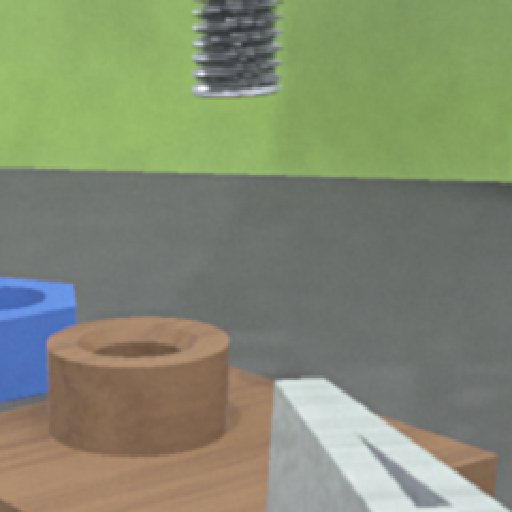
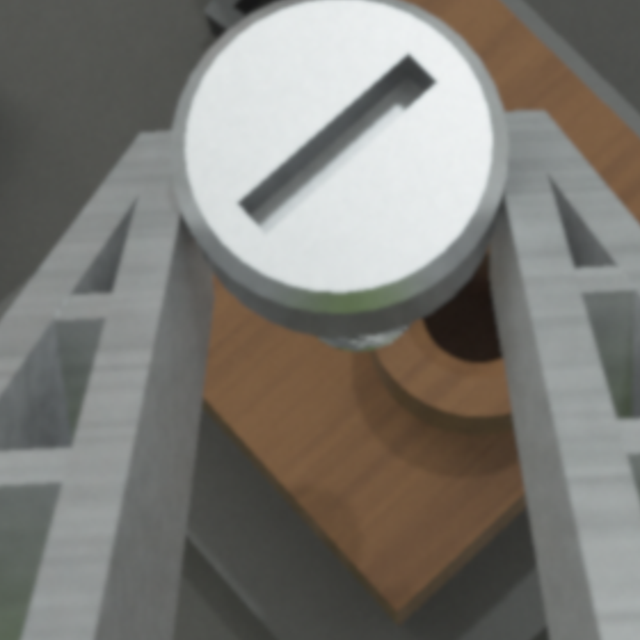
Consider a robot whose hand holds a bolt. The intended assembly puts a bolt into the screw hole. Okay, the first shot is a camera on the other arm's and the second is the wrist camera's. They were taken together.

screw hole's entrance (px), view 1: [137, 340]
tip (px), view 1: [235, 93]
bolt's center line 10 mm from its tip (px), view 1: [237, 13]
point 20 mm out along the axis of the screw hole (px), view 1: [136, 196]
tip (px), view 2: [357, 290]
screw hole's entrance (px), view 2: [478, 303]
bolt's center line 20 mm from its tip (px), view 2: [349, 234]
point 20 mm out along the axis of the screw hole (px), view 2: [486, 256]
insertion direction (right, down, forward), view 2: [0.04, 0.26, 0.97]
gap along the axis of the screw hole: 32.2 mm
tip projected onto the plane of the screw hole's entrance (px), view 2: [365, 360]
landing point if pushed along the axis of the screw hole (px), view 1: [230, 328]
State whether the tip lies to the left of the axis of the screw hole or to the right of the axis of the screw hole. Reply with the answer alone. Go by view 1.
right
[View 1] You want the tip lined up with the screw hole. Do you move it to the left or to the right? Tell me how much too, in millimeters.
12.7 mm left
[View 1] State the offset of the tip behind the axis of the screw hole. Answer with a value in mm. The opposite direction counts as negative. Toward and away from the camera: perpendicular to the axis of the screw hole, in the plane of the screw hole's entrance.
5.6
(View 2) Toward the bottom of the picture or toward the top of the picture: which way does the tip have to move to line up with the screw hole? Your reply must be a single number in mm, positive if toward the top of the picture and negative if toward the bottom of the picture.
6.3
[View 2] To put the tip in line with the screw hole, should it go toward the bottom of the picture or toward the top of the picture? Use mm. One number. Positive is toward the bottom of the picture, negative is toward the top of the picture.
-6.3
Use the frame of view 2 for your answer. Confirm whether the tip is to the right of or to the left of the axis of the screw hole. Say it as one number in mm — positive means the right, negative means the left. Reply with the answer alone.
-12.4
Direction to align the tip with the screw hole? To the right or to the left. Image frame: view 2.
right
